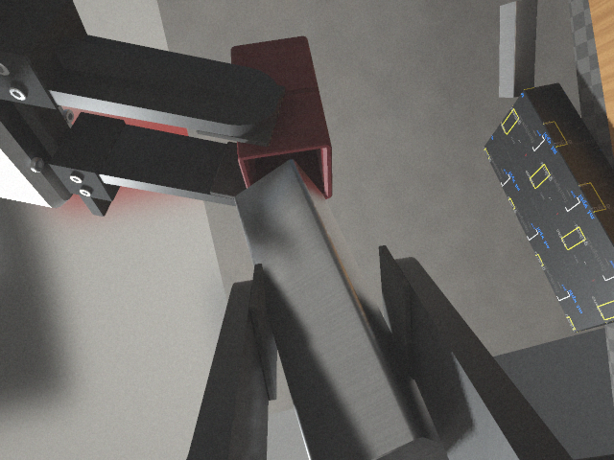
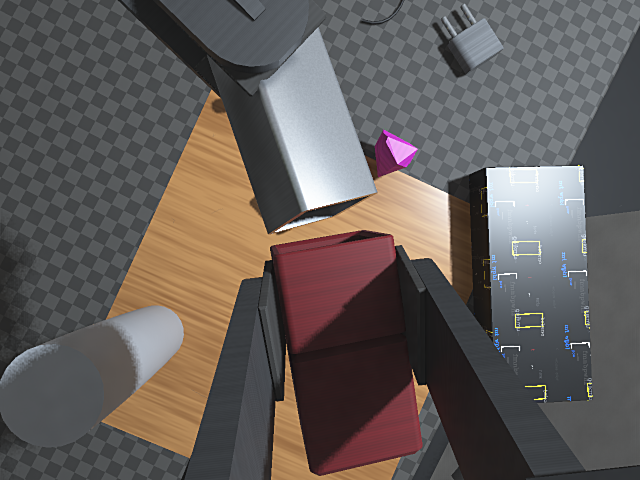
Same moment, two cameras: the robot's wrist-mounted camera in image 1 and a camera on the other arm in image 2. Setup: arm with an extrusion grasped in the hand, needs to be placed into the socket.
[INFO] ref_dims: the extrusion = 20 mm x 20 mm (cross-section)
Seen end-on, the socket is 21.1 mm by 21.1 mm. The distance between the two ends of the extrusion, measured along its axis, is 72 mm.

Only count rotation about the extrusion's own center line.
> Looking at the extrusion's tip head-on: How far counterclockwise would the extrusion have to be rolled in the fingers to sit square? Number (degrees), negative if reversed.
24
